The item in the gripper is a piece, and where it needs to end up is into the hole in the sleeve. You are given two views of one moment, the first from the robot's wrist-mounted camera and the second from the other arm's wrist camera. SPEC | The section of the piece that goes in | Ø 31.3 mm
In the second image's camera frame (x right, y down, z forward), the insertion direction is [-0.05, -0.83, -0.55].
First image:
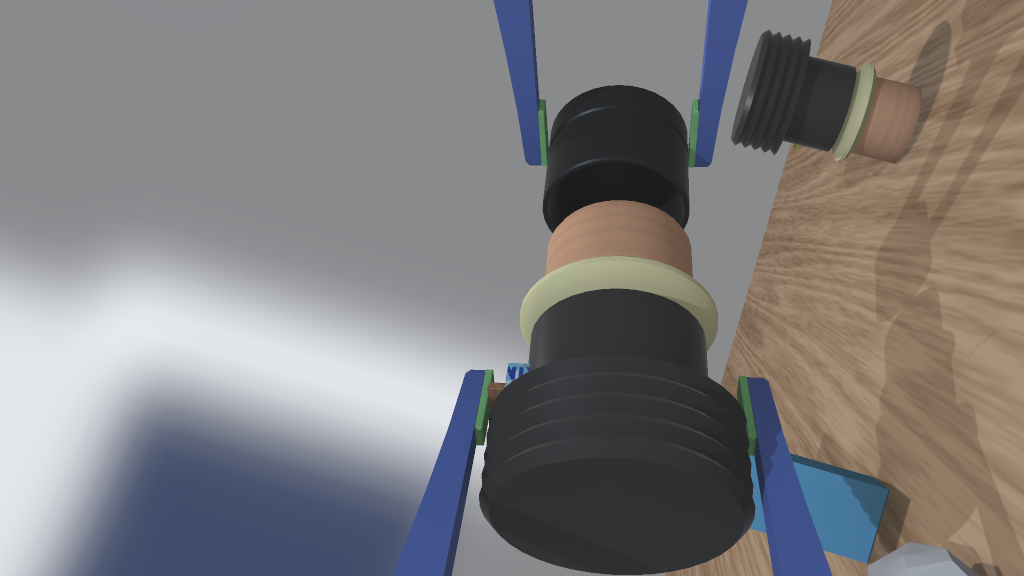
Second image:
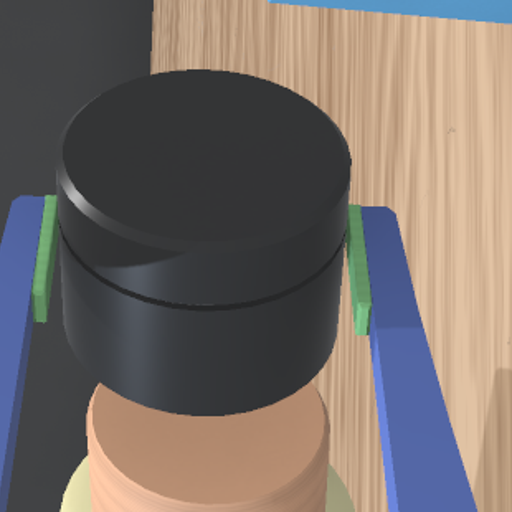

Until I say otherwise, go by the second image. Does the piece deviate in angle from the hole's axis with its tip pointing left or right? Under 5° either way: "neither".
neither
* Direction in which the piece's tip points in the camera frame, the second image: [-0.07, -0.84, -0.53]
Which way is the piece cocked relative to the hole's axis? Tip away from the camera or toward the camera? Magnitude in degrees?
Away, 1°
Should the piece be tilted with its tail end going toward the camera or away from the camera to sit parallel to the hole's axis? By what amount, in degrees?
Away, 1°
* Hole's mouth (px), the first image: (615, 212)
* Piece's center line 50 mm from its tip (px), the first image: (615, 446)
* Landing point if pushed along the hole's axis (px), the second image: (208, 333)
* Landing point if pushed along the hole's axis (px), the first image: (620, 203)
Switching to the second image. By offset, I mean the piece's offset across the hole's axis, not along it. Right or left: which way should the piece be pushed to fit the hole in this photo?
It should be pushed to the left.
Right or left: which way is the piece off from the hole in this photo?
It's off to the right.
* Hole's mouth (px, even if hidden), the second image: (199, 315)
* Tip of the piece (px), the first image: (619, 249)
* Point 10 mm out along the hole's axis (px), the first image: (613, 244)
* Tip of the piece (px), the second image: (207, 412)
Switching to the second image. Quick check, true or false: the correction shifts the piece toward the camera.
False
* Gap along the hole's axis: 1.41 cm
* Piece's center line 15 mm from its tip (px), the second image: (207, 491)
